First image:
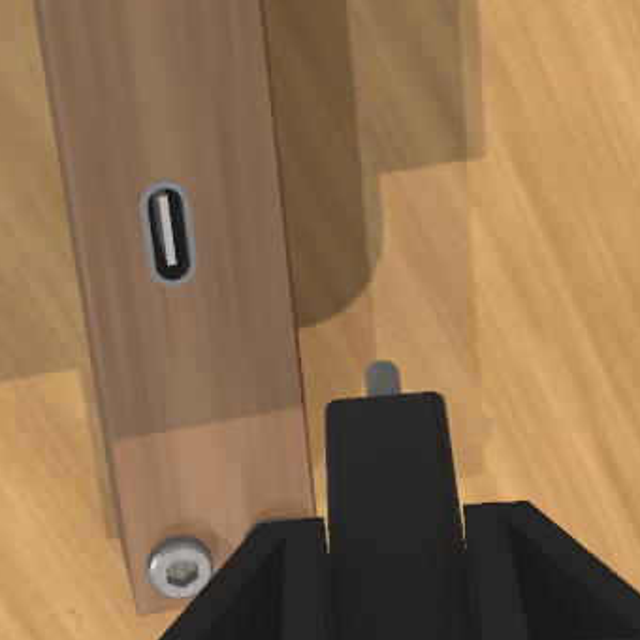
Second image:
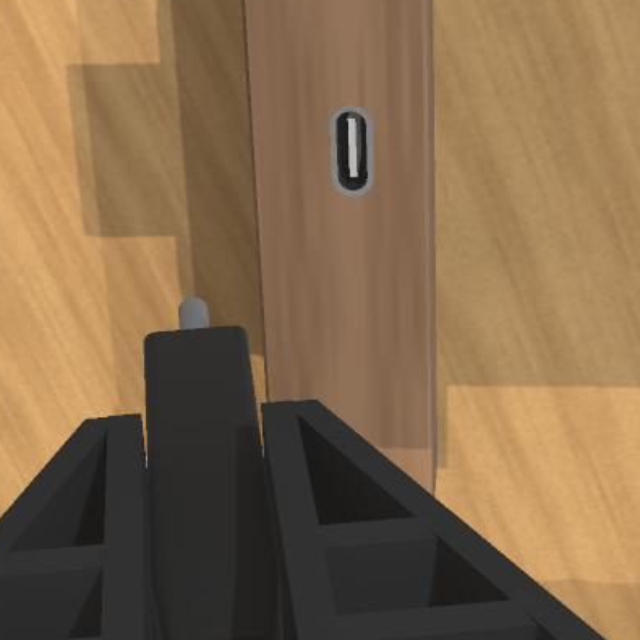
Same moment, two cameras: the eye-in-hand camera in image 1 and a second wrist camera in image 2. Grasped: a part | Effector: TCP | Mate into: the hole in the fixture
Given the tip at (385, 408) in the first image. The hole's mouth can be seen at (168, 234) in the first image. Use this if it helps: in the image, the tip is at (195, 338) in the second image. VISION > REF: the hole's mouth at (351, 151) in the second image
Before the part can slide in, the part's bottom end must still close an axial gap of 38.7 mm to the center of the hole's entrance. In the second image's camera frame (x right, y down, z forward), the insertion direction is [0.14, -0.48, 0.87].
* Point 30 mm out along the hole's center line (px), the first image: (226, 387)
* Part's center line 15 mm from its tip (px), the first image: (394, 515)
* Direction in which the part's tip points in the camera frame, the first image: [-0.06, -0.48, 0.88]
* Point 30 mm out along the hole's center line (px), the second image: (324, 286)
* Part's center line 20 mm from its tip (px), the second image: (206, 467)
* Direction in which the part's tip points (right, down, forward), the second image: [-0.06, -0.48, 0.88]
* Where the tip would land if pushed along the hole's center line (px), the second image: (253, 156)
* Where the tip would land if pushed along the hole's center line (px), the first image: (282, 209)
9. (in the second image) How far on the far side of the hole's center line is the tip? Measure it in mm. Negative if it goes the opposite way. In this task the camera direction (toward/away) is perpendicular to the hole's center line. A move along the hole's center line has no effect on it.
3.4
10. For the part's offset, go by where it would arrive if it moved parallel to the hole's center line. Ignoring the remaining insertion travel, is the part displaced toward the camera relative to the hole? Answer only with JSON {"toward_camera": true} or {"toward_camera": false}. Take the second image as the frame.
{"toward_camera": false}
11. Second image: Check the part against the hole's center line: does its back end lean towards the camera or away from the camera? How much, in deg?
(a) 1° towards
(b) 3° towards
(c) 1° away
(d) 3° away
b
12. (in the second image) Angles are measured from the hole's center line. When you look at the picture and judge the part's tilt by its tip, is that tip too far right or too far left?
The tip is too far left.
